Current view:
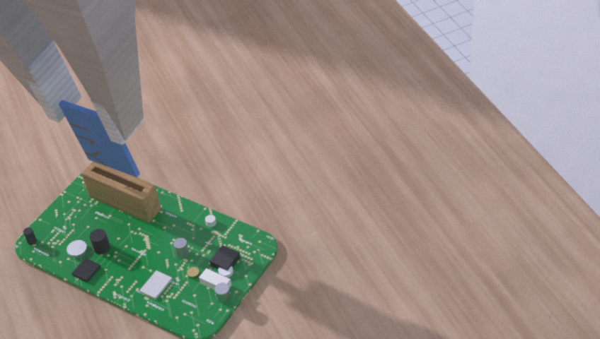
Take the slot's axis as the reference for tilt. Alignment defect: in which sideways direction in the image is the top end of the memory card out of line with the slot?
Left

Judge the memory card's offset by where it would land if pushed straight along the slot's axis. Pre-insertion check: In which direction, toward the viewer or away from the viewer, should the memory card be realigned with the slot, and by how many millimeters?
Away from the viewer, 2 mm
